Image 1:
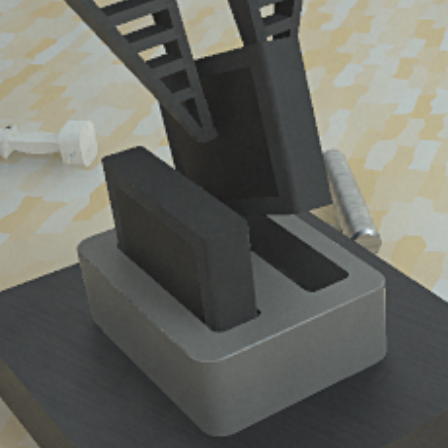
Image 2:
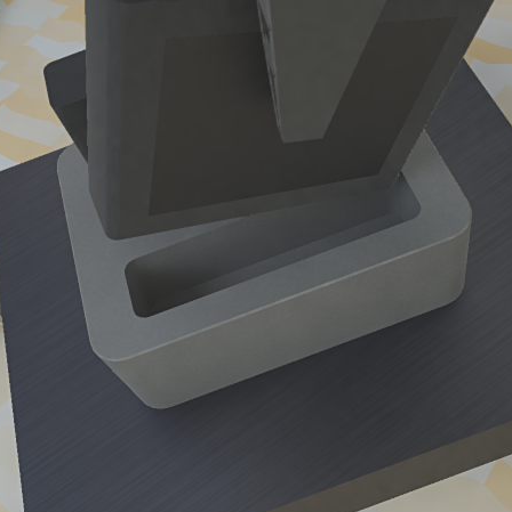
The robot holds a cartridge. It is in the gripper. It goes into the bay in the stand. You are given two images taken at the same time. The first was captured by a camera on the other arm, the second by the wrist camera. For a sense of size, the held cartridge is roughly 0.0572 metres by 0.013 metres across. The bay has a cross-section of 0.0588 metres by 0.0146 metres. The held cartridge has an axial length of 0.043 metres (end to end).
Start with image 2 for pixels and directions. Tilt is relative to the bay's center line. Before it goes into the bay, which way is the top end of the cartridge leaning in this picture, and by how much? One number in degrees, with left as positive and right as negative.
-23°
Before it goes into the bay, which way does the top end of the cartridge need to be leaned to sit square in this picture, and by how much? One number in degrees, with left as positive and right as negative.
23°
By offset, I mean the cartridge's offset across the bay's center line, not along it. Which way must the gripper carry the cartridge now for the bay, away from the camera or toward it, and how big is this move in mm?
Toward the camera, 4 mm.
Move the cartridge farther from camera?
No
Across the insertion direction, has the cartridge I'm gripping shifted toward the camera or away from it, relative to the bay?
It has shifted away from the camera.
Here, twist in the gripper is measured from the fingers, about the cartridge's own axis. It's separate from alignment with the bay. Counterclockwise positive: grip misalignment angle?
+15°
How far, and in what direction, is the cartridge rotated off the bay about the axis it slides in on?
6 degrees counterclockwise
